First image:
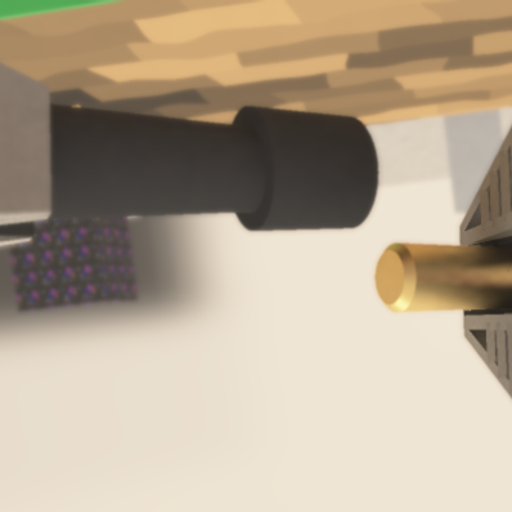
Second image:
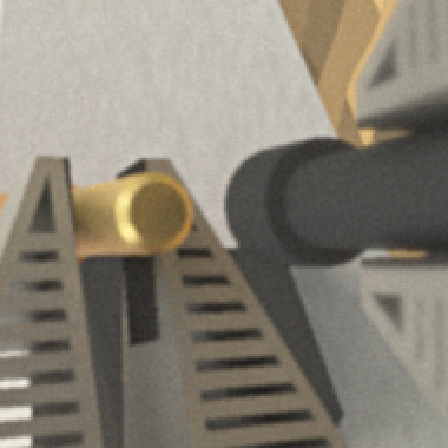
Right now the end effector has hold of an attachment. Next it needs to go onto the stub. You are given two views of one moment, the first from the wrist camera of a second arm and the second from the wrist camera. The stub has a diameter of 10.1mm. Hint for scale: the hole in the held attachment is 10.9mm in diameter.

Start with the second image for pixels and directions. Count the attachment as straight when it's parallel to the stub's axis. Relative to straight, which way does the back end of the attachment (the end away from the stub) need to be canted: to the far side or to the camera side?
Far side
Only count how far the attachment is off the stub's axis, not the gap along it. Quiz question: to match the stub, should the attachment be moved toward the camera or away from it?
Toward it
